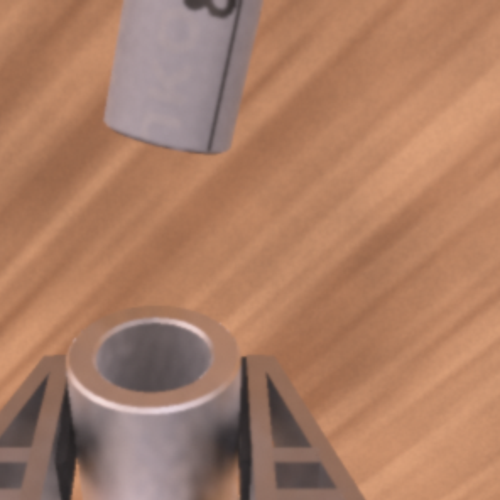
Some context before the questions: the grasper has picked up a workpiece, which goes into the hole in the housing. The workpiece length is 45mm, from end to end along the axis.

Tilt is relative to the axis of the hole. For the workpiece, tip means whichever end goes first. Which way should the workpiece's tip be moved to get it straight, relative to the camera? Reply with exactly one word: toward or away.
away

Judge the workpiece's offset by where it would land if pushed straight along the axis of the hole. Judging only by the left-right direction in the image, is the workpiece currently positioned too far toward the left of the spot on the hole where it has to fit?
No

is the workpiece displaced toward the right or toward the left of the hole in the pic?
toward the right

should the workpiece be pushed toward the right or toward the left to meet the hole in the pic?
toward the left

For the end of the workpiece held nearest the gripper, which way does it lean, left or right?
right

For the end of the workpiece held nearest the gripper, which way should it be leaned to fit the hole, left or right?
left

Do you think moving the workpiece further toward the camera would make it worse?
Yes
